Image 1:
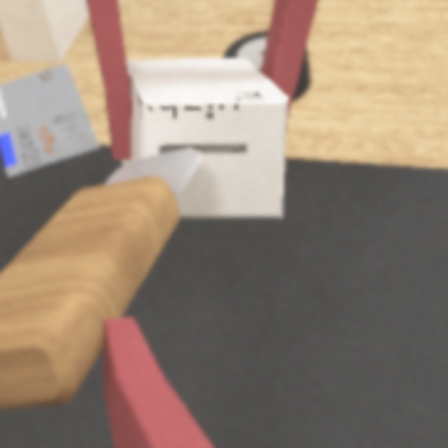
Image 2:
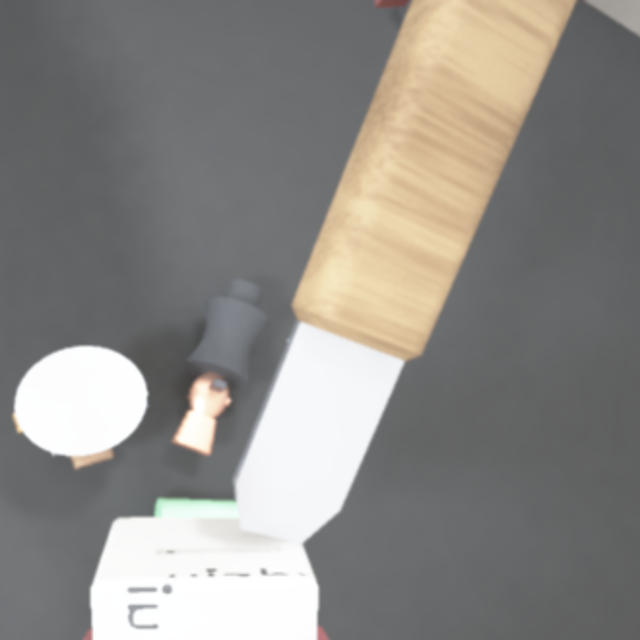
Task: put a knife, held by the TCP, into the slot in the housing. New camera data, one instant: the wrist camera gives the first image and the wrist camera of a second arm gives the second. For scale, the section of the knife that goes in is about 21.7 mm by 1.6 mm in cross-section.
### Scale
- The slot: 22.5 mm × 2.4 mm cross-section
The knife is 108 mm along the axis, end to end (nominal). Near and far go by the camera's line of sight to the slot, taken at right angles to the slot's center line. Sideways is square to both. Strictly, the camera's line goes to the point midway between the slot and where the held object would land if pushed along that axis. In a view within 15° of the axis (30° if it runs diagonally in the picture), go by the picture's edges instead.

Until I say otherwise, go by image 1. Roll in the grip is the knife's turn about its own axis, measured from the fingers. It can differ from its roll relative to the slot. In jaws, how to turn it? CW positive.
+18°
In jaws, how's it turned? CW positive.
-18°
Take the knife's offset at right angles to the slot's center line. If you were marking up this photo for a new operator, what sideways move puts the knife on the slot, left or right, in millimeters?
Right, 9 mm
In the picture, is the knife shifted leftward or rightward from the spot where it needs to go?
It's shifted leftward.
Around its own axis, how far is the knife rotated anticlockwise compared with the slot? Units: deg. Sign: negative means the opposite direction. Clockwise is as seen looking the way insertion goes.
19
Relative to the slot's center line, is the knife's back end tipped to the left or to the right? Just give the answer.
Left
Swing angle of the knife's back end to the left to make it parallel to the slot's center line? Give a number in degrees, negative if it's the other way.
-19
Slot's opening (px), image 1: (203, 148)
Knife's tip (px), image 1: (166, 154)
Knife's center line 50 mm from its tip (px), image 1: (109, 229)
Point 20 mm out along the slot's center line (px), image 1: (218, 175)
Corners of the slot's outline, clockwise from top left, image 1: (158, 144), (247, 144), (247, 153), (158, 153)
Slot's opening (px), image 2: (218, 550)
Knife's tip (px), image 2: (271, 535)
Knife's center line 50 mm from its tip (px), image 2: (382, 268)
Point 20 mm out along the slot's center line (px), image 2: (217, 442)
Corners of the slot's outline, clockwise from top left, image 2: (156, 548), (280, 546), (281, 552), (155, 553)
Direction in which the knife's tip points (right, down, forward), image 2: [-0.35, 0.92, 0.19]
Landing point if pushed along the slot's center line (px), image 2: (271, 548)
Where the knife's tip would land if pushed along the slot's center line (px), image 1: (165, 151)
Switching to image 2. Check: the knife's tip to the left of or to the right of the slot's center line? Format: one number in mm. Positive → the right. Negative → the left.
9
